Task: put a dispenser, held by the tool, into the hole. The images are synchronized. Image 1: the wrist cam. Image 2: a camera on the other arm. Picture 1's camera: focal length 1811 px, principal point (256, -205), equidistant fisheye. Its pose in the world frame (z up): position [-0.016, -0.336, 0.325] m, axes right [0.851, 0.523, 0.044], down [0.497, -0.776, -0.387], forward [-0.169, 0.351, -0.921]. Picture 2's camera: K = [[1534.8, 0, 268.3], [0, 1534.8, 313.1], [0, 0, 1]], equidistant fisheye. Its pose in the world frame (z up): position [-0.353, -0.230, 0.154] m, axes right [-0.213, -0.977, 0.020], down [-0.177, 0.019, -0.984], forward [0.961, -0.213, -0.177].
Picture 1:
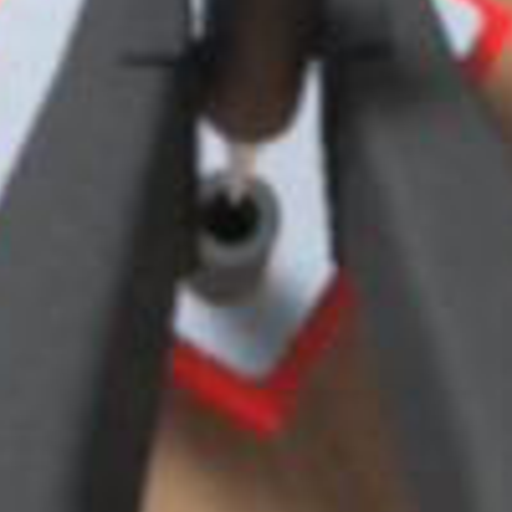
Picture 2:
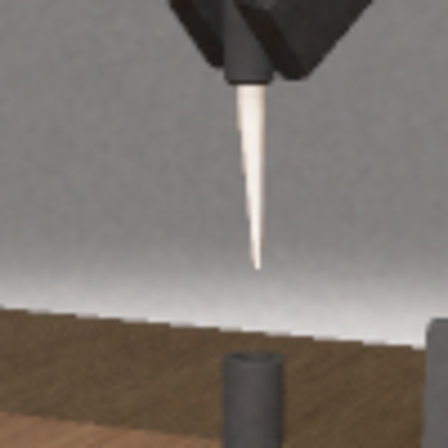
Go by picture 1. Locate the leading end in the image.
(235, 196)
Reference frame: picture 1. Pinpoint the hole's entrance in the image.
(230, 217)
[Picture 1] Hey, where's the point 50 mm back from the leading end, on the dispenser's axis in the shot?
(253, 67)
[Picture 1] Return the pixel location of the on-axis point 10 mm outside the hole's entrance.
(233, 204)
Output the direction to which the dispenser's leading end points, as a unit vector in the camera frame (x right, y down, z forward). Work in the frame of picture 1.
[-0.05, 0.46, 0.89]
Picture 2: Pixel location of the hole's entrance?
(253, 356)
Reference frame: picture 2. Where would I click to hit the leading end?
(257, 269)
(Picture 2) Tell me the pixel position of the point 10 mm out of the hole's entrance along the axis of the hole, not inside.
(254, 311)
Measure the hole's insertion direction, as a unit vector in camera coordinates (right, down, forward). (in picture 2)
[-0.02, 0.98, 0.18]
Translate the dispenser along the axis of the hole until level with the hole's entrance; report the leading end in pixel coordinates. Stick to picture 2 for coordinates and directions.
(256, 356)
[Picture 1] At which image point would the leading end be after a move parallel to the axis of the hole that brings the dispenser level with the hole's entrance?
(230, 222)
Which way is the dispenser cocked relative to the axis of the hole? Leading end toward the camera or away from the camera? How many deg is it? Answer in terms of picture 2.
Away, 3°
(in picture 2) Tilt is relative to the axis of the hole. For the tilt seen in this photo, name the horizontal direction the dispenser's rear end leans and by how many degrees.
Left, 3°
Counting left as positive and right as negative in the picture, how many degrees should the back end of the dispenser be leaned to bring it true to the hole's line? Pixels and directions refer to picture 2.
-3°
